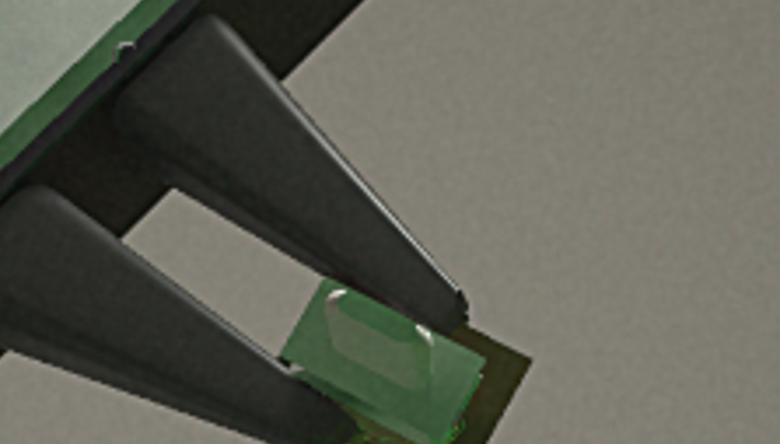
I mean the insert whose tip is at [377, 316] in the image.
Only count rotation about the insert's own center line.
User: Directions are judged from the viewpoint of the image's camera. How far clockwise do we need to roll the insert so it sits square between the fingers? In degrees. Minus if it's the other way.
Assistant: +14
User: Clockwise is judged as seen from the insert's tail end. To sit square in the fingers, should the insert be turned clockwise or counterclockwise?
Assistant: counterclockwise
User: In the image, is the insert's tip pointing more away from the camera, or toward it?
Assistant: toward
